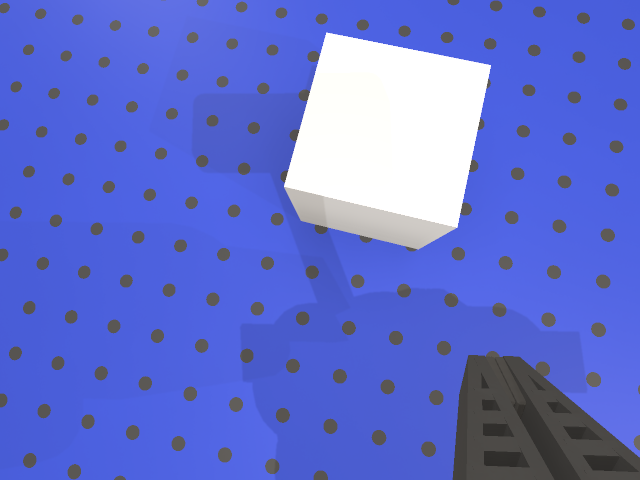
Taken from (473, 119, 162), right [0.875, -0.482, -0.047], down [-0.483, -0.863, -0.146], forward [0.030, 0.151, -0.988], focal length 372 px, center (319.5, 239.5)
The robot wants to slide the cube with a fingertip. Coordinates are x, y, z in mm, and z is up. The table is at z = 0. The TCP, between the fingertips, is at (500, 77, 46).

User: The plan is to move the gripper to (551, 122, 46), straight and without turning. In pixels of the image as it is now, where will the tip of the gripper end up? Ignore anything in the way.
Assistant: (550, 168)

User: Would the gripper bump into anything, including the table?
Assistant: No.
